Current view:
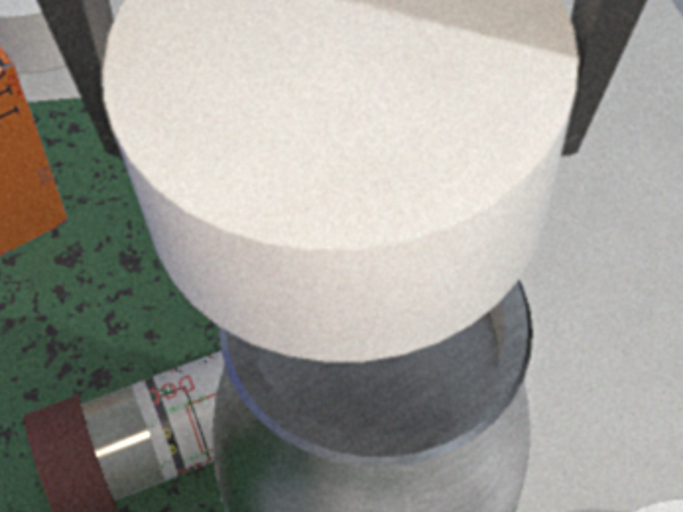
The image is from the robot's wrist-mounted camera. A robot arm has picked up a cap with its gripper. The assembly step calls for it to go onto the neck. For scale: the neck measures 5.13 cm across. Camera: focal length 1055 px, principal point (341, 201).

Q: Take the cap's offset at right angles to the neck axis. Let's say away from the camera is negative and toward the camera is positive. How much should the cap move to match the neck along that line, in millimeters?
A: +1.0 mm

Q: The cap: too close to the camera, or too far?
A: Too far

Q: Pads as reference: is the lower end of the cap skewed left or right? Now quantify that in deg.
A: Right, 2°

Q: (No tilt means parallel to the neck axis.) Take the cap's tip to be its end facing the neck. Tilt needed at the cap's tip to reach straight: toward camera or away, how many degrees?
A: Toward, 4°

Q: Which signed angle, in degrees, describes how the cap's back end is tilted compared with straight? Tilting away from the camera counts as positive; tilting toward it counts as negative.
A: -4°

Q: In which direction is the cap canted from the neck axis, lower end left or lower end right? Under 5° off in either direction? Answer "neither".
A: neither

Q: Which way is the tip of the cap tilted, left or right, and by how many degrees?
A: Right, 2 degrees
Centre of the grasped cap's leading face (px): (346, 179)
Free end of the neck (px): (376, 315)
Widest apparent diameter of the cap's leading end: 400 px
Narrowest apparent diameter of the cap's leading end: 328 px
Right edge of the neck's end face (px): (527, 320)
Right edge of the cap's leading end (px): (547, 181)
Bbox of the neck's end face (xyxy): [226, 197, 527, 456]
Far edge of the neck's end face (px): (378, 197)
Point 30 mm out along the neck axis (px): (381, 203)
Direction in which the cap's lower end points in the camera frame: [0.04, 0.55, 0.83]
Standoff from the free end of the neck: 33.8 mm
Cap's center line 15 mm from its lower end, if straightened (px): (346, 105)
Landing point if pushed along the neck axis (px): (345, 309)
